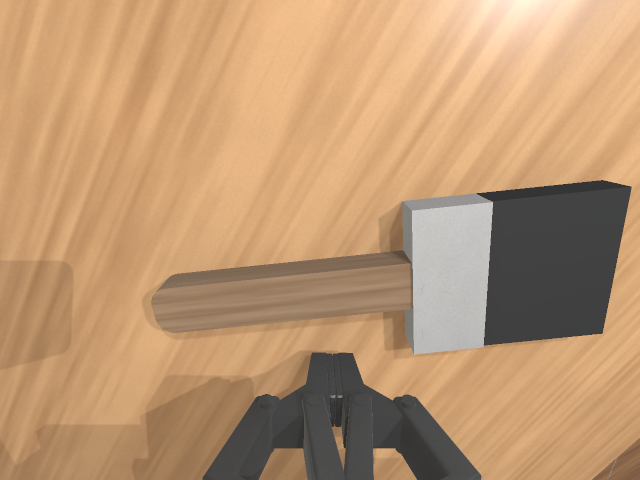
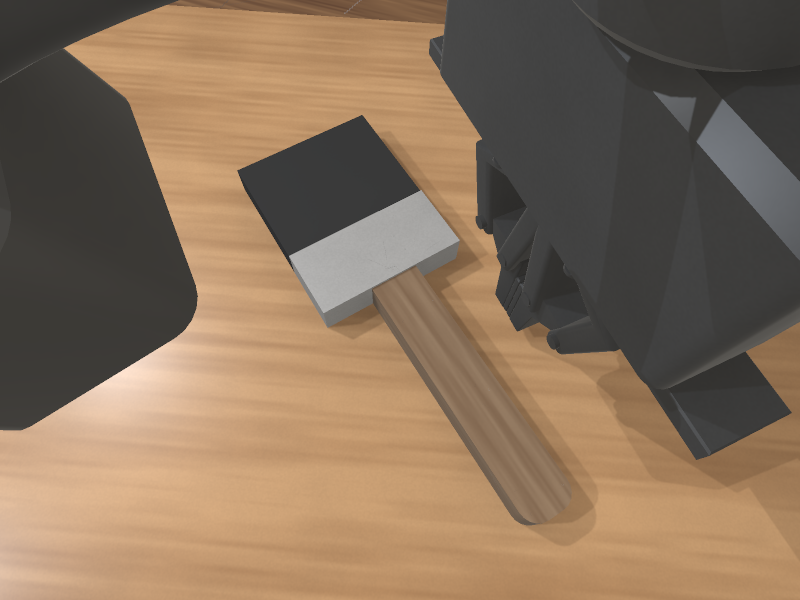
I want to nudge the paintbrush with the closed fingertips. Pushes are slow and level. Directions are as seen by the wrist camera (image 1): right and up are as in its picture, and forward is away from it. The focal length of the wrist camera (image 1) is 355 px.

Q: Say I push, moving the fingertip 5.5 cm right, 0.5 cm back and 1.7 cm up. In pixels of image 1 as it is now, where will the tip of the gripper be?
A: (476, 326)

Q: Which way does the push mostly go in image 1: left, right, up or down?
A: right

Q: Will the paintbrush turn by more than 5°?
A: Yes
